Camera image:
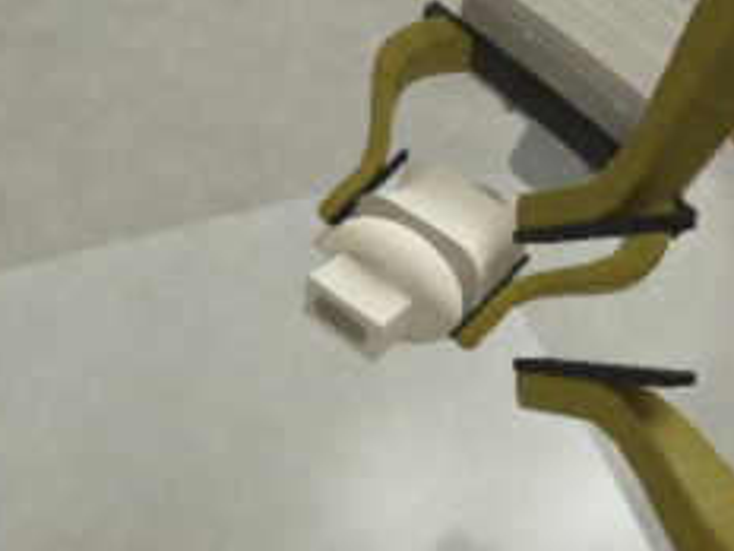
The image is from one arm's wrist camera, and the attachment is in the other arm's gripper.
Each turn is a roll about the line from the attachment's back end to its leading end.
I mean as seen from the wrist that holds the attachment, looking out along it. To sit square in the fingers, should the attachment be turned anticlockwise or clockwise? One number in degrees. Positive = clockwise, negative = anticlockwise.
-12.7
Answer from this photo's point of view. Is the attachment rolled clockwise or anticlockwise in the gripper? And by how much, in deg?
anticlockwise, 12.7 degrees
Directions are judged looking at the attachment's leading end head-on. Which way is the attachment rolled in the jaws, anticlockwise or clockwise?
anticlockwise
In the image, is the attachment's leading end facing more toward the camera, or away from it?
toward
